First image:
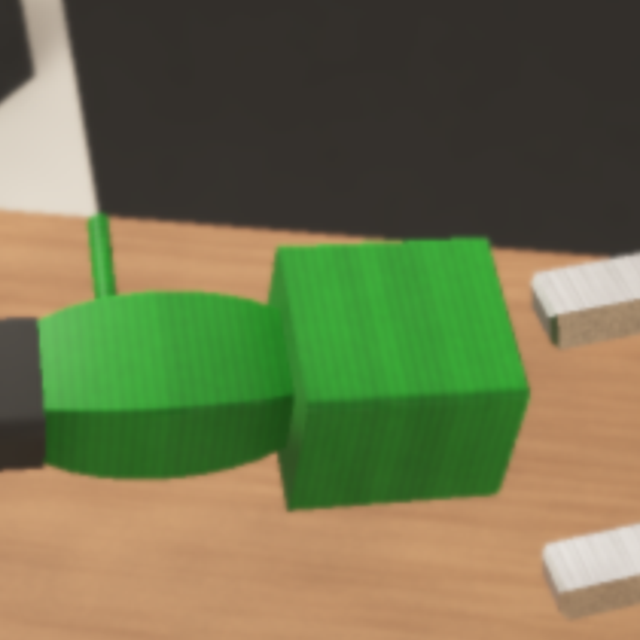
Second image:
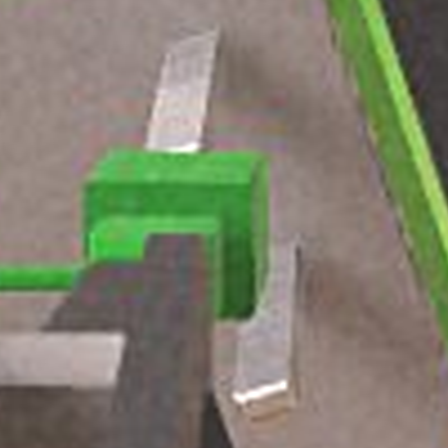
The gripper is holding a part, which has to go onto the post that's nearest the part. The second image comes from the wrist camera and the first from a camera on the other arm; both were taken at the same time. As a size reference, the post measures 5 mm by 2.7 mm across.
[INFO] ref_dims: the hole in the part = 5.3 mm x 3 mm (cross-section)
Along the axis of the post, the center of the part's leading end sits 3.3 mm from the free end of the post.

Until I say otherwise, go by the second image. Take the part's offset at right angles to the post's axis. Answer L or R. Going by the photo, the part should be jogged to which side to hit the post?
L

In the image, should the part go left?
Yes

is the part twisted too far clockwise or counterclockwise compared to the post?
clockwise

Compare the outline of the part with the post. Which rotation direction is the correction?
Counterclockwise

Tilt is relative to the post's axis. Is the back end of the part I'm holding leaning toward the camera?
Yes.

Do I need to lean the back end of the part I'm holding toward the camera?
No.

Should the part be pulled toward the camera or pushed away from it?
pulled

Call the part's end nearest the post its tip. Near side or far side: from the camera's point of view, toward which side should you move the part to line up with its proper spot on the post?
Near side

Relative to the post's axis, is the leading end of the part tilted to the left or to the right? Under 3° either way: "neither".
Right

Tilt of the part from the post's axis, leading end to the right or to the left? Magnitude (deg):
Right, 5°

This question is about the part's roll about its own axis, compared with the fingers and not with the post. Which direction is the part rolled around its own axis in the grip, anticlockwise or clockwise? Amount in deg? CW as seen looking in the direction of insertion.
0°
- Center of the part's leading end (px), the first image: (494, 366)
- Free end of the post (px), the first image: (540, 312)
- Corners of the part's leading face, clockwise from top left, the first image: (488, 233), (533, 395), (500, 500), (459, 340)
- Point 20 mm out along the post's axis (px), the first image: (225, 372)
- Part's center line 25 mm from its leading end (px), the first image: (92, 388)
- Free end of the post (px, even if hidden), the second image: (176, 168)
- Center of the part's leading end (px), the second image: (189, 216)
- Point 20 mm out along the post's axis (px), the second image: (159, 254)
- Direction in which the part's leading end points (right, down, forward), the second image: [0.05, -0.25, 0.97]
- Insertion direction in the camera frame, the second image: [0.00, -0.39, 0.92]
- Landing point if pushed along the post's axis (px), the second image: (191, 202)
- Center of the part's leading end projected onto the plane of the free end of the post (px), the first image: (543, 356)
